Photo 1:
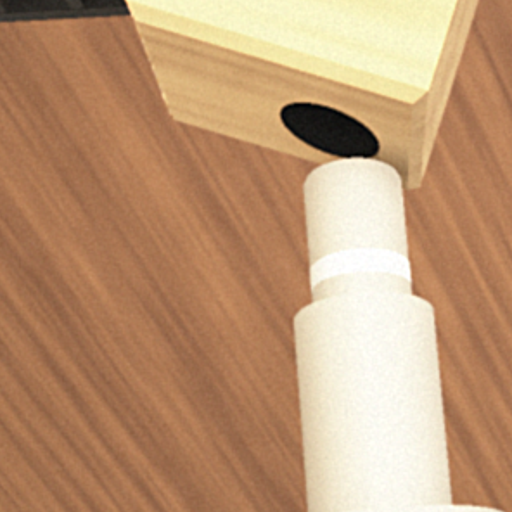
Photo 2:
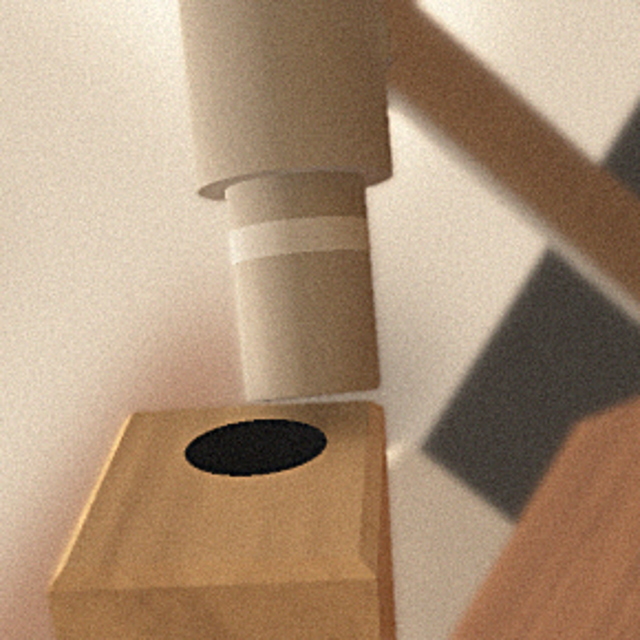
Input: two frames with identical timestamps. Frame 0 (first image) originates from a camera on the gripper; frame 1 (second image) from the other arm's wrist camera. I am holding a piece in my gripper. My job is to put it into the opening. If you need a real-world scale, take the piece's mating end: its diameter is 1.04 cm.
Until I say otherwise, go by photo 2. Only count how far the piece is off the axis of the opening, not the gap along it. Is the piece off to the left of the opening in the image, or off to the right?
It's off to the right.
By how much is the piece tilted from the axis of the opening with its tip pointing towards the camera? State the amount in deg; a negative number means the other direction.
21.8
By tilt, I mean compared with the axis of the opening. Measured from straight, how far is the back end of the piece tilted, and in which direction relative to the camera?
21.8°, away from the camera
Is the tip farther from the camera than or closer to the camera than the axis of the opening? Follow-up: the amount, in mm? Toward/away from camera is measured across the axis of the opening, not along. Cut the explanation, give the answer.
2.5 mm farther
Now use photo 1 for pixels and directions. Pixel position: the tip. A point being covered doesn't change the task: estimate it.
(352,181)
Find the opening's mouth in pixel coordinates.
(330,131)
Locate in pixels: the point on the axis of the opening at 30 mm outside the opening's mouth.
(240,405)
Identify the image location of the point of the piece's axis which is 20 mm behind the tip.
(367,361)
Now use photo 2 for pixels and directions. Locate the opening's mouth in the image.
(255,446)
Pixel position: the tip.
(313,396)
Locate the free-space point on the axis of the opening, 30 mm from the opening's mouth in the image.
(208,4)
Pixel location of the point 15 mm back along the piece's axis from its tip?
(295,188)
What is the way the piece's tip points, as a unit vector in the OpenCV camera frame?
[0.09, 0.98, 0.19]
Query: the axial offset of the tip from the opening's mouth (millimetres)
2.5
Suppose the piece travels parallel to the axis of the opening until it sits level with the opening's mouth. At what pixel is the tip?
(316,427)
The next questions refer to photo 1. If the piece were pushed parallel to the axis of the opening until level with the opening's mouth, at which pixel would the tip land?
(359,159)
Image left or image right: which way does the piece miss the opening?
Image right
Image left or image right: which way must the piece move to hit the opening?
Image left
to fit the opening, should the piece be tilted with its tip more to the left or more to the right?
right
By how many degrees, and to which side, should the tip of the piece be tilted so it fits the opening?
20.9° to the right
